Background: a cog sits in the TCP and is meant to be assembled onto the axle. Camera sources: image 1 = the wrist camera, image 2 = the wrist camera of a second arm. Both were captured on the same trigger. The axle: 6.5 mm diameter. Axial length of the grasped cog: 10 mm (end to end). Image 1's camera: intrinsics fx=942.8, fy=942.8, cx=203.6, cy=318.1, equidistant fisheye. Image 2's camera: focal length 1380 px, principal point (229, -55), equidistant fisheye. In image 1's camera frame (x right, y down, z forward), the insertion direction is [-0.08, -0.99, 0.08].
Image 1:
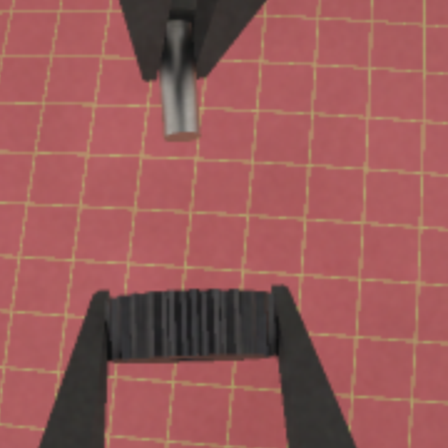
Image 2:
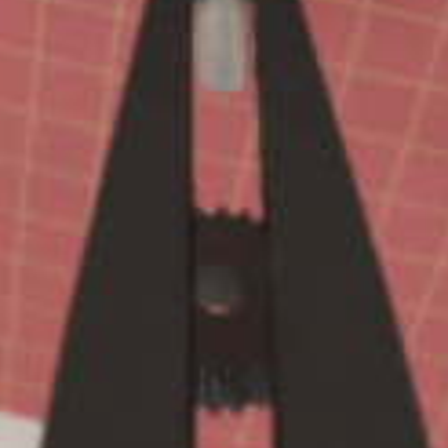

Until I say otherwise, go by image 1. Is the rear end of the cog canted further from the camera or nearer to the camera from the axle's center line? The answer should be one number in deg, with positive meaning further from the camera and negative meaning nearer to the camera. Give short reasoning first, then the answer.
If it were straight, the cog would be seen about 84° from end-on
It's seen about 84° from end-on
Its rear end leans 84 - 84 = 0°
=> 0

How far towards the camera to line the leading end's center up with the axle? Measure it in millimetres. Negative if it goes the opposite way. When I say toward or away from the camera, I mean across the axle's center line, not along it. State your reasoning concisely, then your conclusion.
Image 1: leading end at (191, 298), axle at (182, 137)
Image 2: leading end at (218, 287), axle at (224, 71)
Let g be the gap along the axis, d the offset away from image 1's camera, and s the offset to the right in image 1
s ≈ -0.6 mm
In image 1 it looks 25.4 mm out along the axis: 0.96 g + 0.27 d = 25.4
In image 2 it looks 27.3 mm out along the axis: 0.71 g - 0.71 d + 0.06 s = 27.3
Solving: g = 29.1 mm, d = -9.4 mm
=> -9.4

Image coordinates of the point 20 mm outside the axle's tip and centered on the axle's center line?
(191, 251)

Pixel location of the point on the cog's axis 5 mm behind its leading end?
(192, 330)

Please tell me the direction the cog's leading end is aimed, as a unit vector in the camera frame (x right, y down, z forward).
[-0.03, -1.00, 0.08]

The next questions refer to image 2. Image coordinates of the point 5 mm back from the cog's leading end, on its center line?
(218, 310)

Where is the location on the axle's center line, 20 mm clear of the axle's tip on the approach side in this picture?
(227, 183)

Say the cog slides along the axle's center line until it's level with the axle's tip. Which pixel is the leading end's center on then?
(213, 133)

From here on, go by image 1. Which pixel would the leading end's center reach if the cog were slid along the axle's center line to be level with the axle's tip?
(177, 121)
